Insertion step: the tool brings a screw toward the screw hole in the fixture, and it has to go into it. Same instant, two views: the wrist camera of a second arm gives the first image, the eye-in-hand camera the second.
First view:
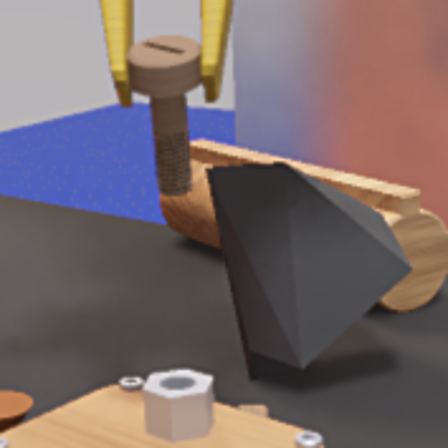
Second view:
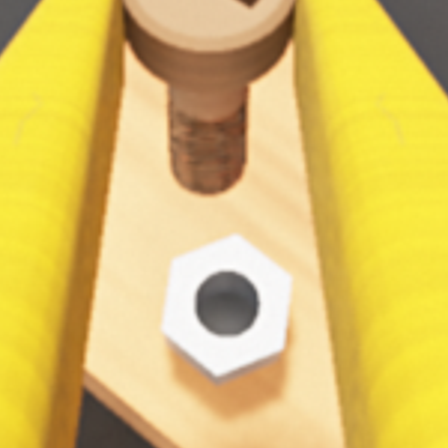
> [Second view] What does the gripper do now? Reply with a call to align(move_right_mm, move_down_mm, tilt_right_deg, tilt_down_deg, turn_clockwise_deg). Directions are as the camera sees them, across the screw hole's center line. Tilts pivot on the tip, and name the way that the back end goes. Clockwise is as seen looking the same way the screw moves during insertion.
align(2.4, 5.7, 0, 16, 0)

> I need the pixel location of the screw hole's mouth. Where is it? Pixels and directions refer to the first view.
(177, 383)

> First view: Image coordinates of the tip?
(175, 188)

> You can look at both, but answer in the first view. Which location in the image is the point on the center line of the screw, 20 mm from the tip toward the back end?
(168, 105)

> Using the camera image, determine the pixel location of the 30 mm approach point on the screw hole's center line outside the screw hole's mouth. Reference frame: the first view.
(170, 261)

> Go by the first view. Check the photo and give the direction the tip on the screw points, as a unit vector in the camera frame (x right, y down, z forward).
[0.15, 0.84, 0.53]

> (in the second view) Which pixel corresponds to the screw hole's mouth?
(227, 303)

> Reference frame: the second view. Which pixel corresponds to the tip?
(207, 163)

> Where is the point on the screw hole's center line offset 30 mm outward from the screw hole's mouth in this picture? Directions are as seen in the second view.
(229, 256)

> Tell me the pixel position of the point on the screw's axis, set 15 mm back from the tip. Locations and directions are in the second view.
(208, 83)

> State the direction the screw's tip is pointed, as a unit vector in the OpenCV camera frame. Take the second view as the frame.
[0.00, 0.64, 0.77]

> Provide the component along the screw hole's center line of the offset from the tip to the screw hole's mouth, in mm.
48

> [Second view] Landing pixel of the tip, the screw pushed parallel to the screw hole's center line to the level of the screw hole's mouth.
(208, 257)

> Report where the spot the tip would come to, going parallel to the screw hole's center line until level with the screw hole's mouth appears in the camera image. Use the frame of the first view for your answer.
(186, 392)
